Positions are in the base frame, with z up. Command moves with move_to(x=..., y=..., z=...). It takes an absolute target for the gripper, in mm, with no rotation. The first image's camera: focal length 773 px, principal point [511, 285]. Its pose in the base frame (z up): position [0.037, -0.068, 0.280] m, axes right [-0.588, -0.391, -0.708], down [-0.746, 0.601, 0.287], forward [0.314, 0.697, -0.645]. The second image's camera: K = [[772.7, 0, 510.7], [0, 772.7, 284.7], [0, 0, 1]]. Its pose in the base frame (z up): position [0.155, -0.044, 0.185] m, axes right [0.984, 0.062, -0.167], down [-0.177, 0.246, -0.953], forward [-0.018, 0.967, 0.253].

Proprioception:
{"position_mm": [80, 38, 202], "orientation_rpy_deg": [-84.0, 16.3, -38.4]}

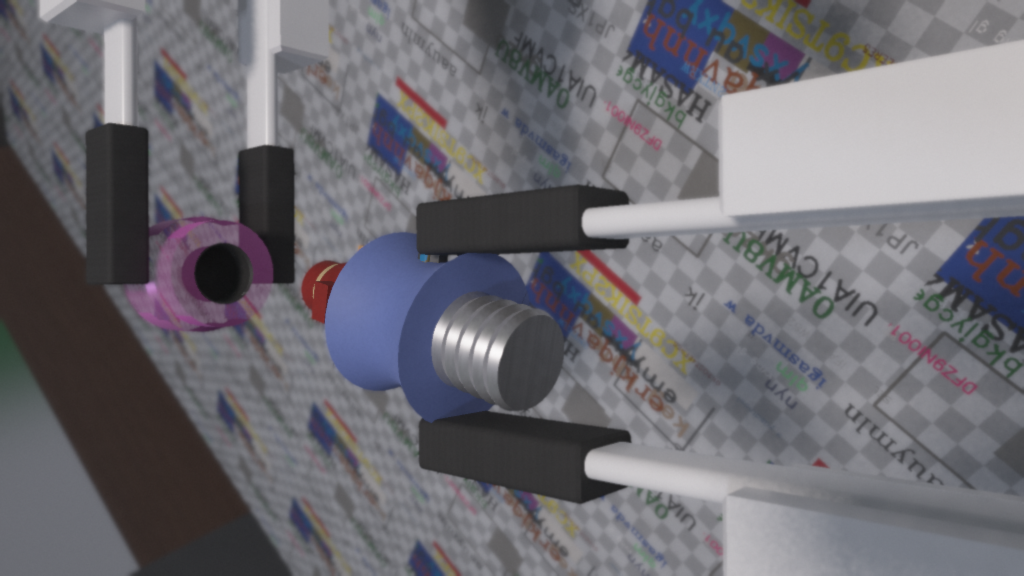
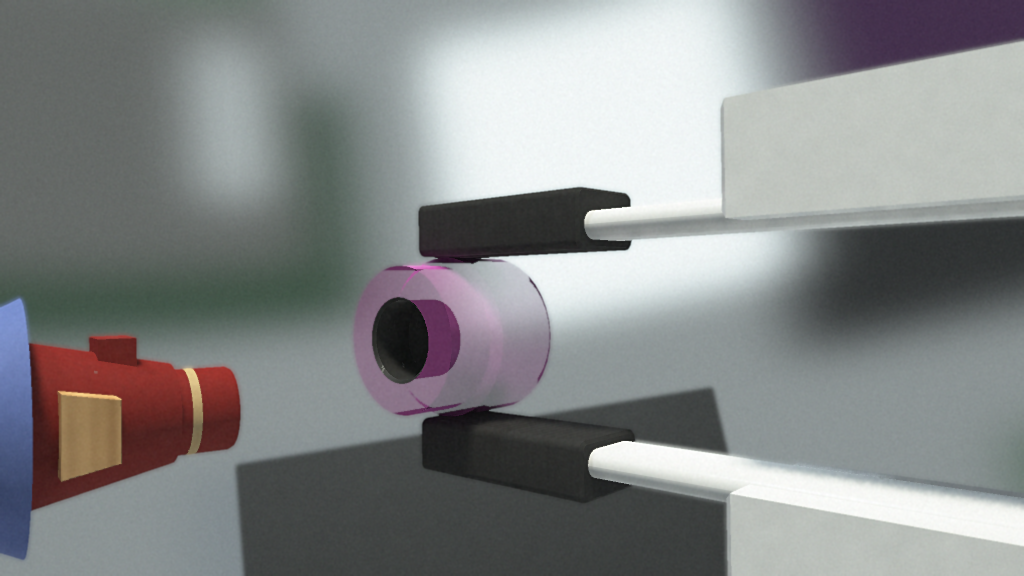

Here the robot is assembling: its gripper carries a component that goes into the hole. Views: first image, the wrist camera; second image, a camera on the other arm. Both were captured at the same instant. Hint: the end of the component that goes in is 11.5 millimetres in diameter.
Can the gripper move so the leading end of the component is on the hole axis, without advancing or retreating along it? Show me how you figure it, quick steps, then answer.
Now at [80, 38, 202]
Move by [4, -4, 6]
x: 80 + 4 = 84
y: 38 - 4 = 34
z: 202 + 6 = 208
So: move_to(x=84, y=34, z=208)
